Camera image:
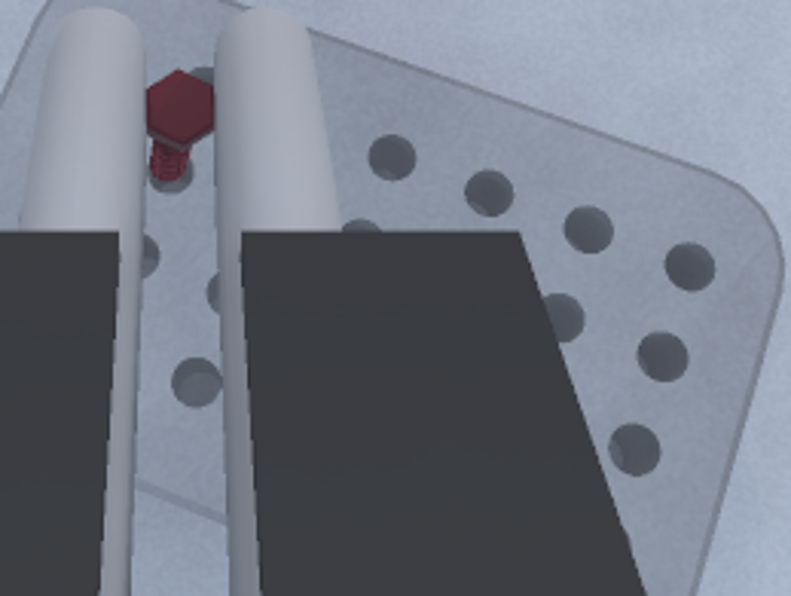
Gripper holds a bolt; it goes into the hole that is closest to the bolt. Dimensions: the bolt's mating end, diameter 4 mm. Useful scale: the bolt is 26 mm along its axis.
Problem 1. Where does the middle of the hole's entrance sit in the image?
[170, 171]
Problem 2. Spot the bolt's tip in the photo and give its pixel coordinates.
[167, 165]
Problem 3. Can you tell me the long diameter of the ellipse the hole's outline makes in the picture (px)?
48
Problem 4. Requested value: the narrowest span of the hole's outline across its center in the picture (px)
46
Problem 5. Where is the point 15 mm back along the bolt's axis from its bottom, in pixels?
[174, 133]
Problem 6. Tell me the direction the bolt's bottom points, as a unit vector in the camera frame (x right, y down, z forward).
[-0.06, 0.24, 0.97]
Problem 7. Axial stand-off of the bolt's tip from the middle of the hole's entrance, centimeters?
Hard to tell from nearly end-on: probably 0.10 to 1.80 cm. A side view would settle it.
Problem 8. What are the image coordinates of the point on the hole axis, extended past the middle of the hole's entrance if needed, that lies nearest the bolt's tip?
[165, 150]
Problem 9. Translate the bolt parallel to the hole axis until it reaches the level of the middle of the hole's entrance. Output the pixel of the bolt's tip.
[172, 184]
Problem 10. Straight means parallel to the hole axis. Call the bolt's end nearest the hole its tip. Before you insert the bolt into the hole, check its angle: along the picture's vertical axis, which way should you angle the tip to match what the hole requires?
Down
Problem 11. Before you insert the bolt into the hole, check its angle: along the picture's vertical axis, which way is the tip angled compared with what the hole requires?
Up
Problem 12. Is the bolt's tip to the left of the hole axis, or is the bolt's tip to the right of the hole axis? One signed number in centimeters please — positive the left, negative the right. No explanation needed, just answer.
-0.02
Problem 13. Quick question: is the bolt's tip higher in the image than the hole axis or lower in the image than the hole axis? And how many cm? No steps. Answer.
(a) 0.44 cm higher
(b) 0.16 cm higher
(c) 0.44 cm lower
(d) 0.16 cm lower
d
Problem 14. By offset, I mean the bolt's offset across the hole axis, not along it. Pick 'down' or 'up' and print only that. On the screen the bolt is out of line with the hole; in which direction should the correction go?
up
